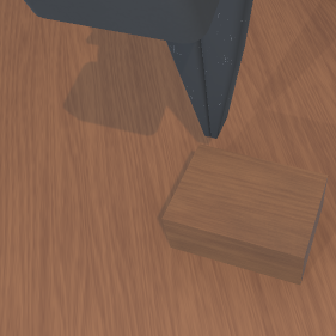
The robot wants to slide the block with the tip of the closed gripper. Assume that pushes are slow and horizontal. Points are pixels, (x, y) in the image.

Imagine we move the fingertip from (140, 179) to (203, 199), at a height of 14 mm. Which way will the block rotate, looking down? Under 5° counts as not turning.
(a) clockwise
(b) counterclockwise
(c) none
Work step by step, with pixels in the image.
In the image, it goes mostly right.
The center of mass is at (247, 211).
The push's line passes through the center of mass.
Pushing right, through the center of mass, slides it with almost no turn.
Answer: c
